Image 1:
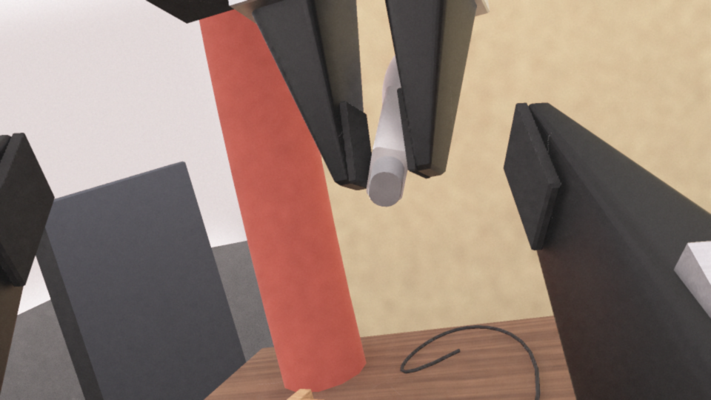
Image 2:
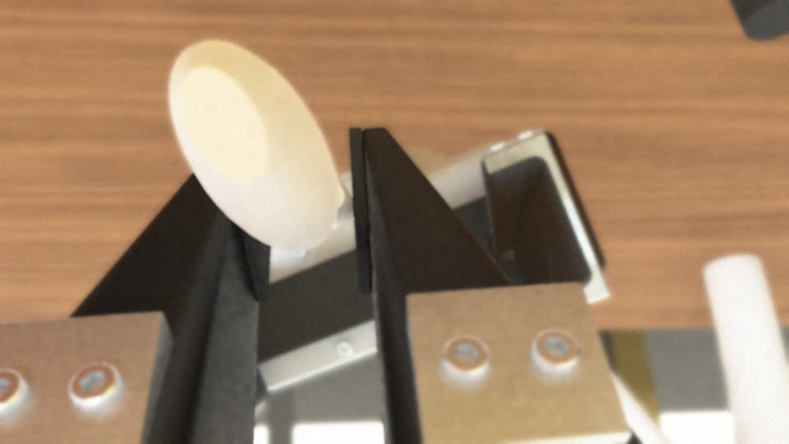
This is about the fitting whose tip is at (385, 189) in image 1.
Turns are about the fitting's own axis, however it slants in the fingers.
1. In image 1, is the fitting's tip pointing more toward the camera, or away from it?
toward

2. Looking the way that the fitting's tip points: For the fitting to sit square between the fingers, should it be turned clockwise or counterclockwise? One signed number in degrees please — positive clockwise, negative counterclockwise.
26

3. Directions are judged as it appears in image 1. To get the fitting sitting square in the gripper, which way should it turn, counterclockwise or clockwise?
counterclockwise

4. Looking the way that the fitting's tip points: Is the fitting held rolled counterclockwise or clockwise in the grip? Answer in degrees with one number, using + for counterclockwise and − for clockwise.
26

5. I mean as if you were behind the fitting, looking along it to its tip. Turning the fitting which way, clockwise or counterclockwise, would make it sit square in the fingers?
clockwise

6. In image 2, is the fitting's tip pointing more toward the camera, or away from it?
away
